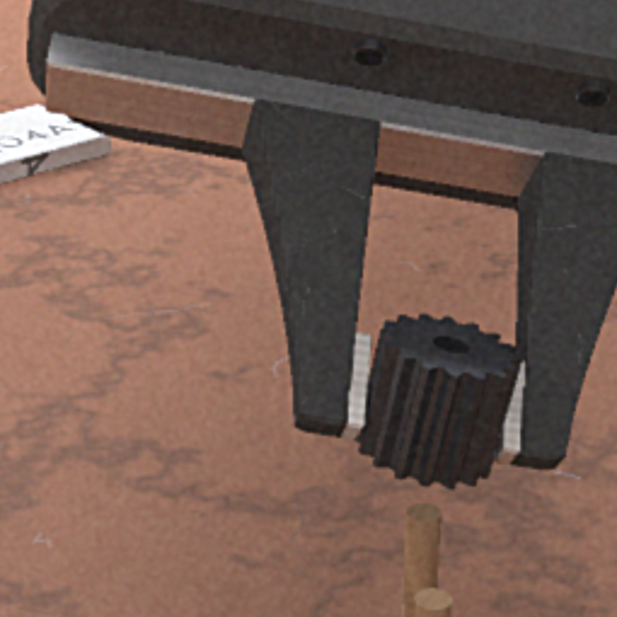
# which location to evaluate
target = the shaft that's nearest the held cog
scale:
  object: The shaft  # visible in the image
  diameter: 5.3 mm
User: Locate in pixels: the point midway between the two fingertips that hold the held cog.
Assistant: (429,446)

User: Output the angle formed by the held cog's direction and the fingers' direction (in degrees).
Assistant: 50

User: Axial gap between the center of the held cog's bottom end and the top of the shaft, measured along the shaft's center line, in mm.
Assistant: 10 mm

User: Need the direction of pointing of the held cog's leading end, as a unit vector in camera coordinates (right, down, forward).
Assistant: [-0.19, 0.87, 0.45]

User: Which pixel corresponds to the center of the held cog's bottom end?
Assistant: (423,452)

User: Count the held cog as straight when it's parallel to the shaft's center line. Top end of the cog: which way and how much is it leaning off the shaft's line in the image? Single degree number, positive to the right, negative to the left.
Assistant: 11°

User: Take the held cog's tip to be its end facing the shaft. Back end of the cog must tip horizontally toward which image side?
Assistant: Left

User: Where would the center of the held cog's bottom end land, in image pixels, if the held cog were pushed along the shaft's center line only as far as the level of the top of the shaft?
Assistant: (420,512)

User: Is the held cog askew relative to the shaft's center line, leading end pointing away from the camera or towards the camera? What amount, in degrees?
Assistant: 2° towards

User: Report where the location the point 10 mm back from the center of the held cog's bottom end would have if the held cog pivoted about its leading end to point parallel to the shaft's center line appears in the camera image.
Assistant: (426,392)

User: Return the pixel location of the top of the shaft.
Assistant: (423,512)

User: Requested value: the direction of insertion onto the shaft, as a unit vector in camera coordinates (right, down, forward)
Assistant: [0.00, 0.88, 0.47]
